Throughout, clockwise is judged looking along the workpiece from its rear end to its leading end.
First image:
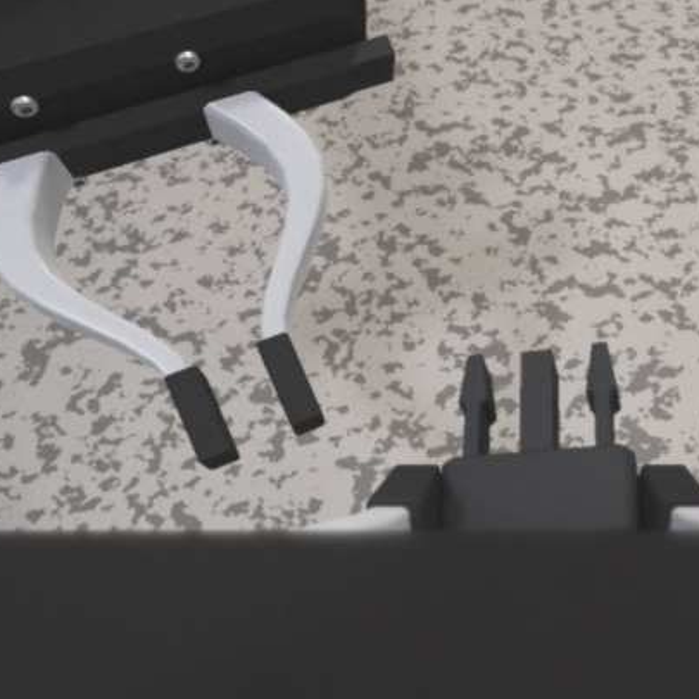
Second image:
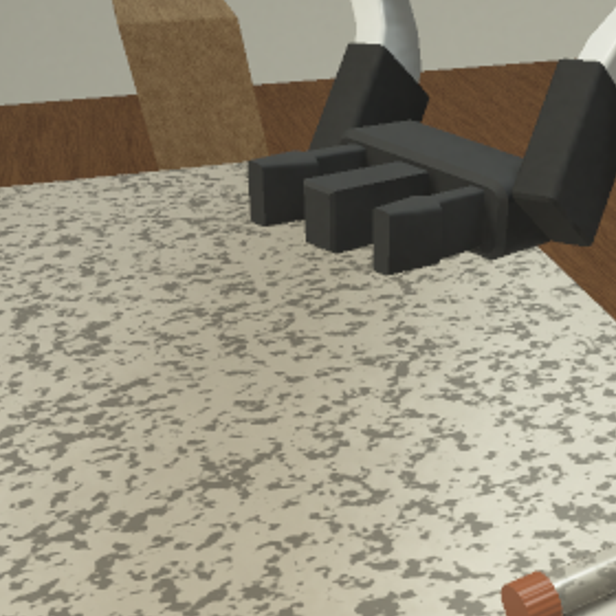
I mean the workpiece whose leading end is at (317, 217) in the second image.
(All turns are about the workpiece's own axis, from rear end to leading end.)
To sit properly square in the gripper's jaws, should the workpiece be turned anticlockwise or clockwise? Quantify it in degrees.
Clockwise, 10 degrees

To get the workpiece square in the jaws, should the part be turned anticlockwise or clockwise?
Clockwise

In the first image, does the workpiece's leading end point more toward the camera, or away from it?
Away
